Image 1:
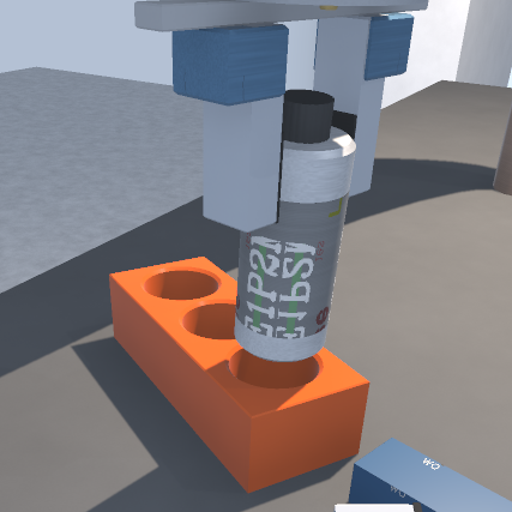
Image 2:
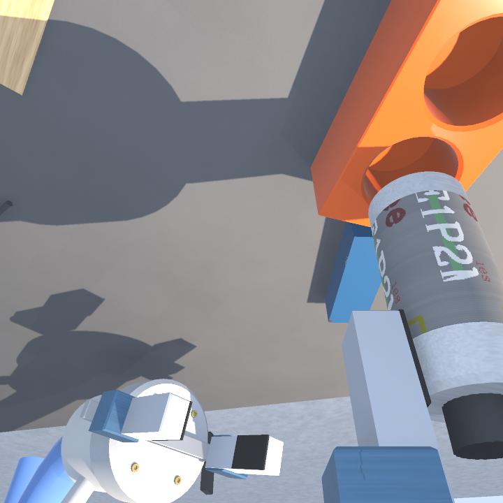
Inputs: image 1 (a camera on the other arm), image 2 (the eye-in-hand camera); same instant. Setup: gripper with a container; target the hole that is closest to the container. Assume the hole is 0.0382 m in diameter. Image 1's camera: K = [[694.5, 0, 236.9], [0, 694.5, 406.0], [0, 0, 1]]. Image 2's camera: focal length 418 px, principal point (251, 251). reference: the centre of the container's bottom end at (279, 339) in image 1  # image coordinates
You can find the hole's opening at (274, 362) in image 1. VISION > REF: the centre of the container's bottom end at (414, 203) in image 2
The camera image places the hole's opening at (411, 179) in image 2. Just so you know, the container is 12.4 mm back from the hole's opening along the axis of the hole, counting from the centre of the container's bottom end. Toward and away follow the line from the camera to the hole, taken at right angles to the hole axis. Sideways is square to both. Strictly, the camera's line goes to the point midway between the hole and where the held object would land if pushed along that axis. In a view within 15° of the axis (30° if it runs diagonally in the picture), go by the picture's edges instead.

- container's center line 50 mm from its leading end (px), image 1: (292, 222)
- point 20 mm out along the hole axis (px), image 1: (276, 319)
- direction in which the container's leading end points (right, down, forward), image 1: [-0.06, 0.79, 0.62]
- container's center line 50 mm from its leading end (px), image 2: (447, 310)
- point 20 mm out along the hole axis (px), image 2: (424, 210)
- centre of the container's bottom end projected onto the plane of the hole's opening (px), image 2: (406, 184)
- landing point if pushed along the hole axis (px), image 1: (277, 365)

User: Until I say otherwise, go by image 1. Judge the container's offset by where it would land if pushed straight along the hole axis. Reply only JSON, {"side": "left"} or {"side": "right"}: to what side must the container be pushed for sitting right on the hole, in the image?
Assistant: {"side": "left"}

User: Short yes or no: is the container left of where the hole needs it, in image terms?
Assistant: No

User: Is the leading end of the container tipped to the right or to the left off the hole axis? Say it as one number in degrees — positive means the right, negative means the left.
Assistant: -2

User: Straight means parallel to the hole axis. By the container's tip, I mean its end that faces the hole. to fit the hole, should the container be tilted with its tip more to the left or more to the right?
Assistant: right

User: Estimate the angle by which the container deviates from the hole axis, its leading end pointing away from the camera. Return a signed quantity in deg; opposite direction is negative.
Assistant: 4

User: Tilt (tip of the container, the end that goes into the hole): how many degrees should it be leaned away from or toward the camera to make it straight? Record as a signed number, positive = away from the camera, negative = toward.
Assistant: -4°

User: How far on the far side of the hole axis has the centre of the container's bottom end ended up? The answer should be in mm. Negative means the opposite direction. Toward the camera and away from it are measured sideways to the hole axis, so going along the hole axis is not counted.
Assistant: -3

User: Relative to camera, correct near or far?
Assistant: Far
